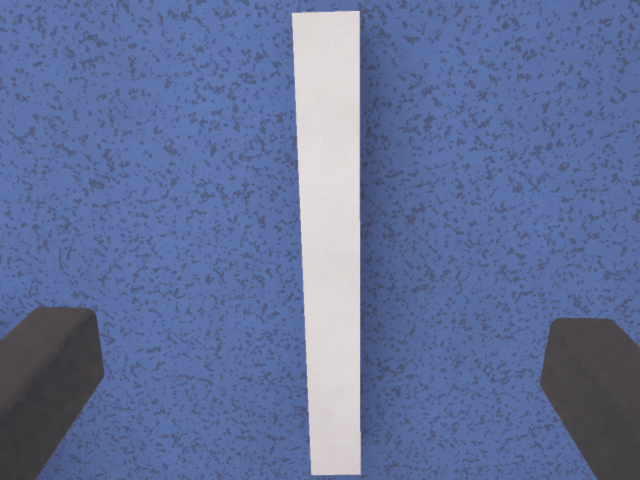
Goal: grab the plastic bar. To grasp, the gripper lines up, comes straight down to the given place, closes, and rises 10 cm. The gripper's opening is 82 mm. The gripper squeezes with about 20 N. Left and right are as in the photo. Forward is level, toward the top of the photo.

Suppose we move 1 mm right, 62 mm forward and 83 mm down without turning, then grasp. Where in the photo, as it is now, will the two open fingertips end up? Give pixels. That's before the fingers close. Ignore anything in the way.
[188, 7] and [471, 11]

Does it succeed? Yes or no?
Yes
